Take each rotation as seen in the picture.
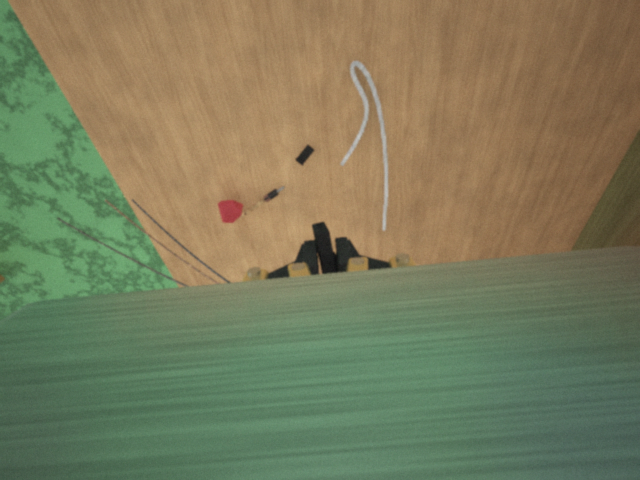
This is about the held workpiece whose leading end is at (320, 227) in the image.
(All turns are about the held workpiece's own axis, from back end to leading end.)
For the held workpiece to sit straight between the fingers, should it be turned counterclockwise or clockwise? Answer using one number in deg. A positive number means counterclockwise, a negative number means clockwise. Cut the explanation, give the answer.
-8
